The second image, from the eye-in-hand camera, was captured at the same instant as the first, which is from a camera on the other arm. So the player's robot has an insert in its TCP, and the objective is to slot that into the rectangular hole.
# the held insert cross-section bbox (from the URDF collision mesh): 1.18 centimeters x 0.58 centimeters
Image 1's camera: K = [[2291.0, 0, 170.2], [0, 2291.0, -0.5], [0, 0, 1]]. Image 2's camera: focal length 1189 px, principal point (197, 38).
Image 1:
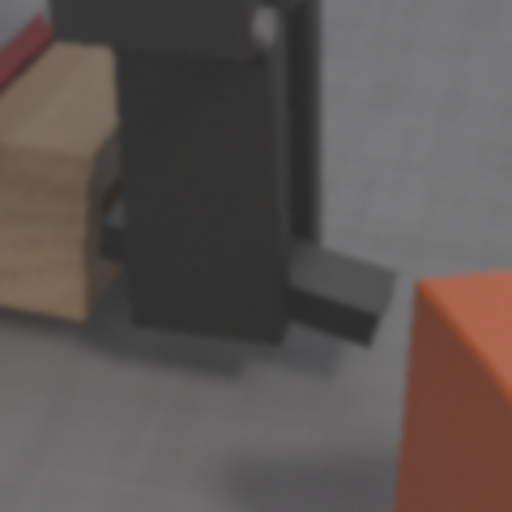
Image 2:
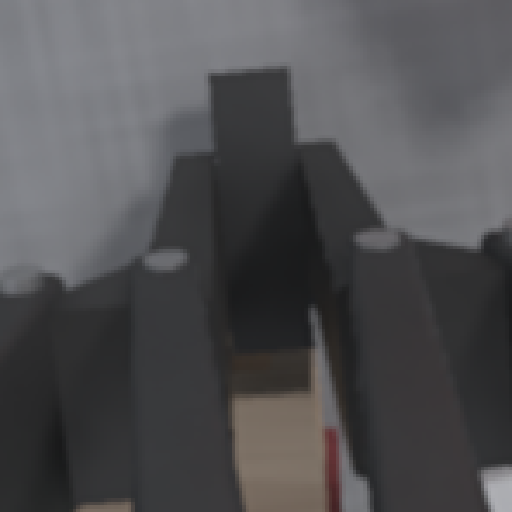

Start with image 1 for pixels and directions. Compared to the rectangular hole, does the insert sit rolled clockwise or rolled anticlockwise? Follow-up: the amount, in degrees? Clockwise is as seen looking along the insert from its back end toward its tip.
4° anticlockwise
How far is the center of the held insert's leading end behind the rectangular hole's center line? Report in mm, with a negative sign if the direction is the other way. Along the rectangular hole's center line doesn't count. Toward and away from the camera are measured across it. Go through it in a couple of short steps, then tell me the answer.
Image 1: tip at (113, 219), rectangular hole at (116, 198)
Image 2: tip at (274, 348), rectangular hole at (225, 363)
Let g be the gap along the axis, d the offset away from image 1's camera, and s the offset downward in image 1
s ≈ 3.0 mm
In image 1 it looks 0.1 mm out along the axis: 0.96 g + 0.27 d = 0.1
In image 2 it looks 7.2 mm across the axis (right is positive): -0.84 d + 0.54 s = 7.2
Solving: g = 2.0 mm, d = -6.6 mm
Answer: -6.6
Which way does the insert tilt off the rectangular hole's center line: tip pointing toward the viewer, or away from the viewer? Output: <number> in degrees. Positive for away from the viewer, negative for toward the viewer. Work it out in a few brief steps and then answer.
If it were straight, the insert would be seen about 74° from end-on
It's seen about 79° from end-on
Its back end leans 79 - 74 = 5° away from the viewer, so its tip points toward the viewer
Answer: -5
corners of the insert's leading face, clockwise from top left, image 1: (130, 182), (123, 216), (96, 256), (103, 221)
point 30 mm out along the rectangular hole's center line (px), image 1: (318, 233)
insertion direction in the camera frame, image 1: [-0.95, -0.15, 0.27]
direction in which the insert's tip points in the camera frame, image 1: [-0.94, -0.29, 0.20]
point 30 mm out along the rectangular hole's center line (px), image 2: (205, 161)
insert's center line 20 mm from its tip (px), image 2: (261, 208)
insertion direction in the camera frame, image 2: [0.10, 0.99, 0.10]
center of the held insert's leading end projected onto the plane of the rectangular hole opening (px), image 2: (275, 361)
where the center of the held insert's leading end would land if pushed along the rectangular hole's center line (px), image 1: (100, 216)
